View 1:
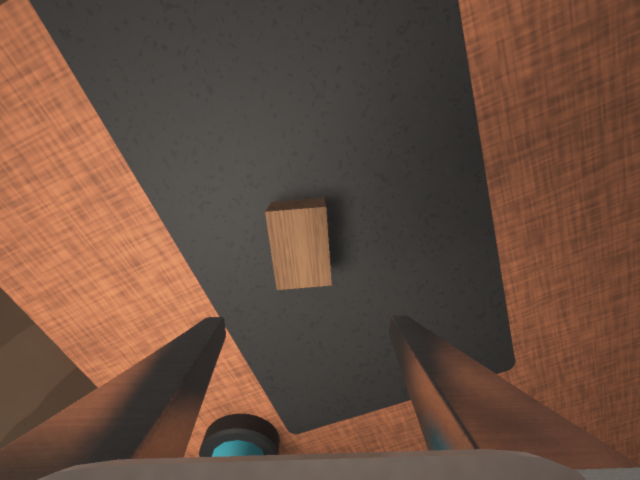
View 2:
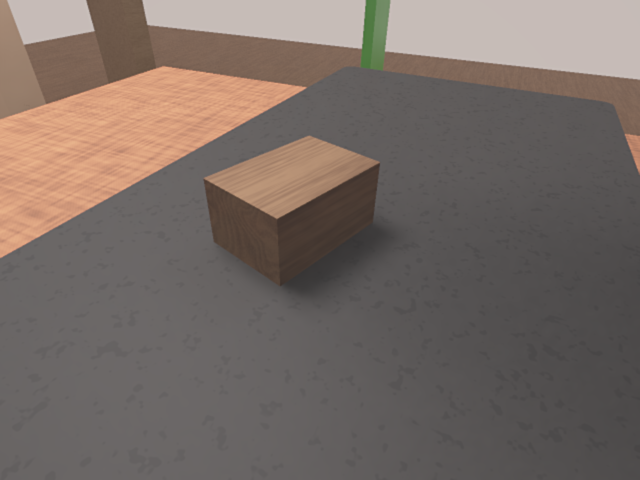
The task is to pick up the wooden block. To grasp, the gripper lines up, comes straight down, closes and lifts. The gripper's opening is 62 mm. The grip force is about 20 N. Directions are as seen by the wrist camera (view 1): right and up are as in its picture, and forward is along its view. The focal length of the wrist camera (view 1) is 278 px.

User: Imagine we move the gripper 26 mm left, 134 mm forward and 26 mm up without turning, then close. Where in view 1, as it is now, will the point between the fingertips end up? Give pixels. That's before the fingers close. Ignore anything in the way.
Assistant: (285, 247)

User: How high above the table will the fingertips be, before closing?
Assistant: 12 mm

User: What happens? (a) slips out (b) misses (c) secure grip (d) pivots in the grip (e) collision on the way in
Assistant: e

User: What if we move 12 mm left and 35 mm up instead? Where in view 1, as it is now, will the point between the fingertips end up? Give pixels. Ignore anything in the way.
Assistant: (276, 233)

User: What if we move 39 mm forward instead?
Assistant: (311, 302)
